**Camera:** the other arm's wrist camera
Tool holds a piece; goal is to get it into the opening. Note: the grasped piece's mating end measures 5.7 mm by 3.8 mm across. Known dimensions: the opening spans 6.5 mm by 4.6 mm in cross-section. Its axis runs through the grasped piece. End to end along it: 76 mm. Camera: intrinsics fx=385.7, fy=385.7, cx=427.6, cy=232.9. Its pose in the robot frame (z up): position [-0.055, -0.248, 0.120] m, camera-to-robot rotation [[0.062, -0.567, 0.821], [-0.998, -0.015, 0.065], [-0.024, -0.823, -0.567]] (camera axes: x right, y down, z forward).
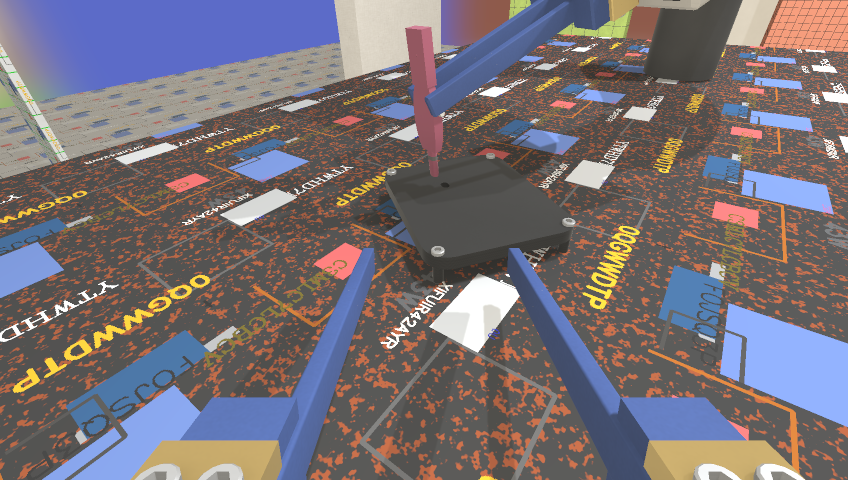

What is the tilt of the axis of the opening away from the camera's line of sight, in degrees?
63°
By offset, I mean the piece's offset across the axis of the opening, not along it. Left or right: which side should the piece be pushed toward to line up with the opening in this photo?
right
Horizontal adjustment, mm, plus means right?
6 mm
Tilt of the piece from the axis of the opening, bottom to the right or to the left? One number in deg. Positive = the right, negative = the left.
5
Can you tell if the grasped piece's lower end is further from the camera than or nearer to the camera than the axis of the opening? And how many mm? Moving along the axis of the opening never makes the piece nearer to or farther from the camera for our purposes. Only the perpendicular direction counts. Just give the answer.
nearer, 2 mm
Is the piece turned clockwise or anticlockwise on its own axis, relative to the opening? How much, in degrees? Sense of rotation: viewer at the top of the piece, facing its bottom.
Unclear from this view: somewhere between 13° anticlockwise and 60° anticlockwise. I'd look again from closer, or from another side.
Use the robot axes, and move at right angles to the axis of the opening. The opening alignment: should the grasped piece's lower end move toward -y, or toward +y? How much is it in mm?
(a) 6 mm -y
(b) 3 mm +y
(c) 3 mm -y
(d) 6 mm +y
a
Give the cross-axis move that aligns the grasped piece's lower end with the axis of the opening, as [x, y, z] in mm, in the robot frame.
[1.9, -5.8, 0.0]
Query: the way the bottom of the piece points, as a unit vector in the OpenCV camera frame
[0.11, 0.79, 0.60]
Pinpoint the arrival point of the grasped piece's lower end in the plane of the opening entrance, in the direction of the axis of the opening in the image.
(434, 186)
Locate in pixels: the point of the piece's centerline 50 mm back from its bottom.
(424, 85)
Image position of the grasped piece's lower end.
(434, 175)
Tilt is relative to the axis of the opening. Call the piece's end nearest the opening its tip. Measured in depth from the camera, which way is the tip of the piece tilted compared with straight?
Away from the camera
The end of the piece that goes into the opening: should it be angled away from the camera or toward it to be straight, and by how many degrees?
Toward the camera, 2°
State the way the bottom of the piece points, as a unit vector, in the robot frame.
[0.05, -0.08, -1.00]
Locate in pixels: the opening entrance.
(445, 185)
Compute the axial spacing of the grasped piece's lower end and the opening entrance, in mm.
7 mm
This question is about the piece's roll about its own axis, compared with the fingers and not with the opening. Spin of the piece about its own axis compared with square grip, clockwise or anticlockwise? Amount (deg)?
Unclear from this view: somewhere between 12° clockwise and 35° anticlockwise. I'd look again from closer, or from another side.
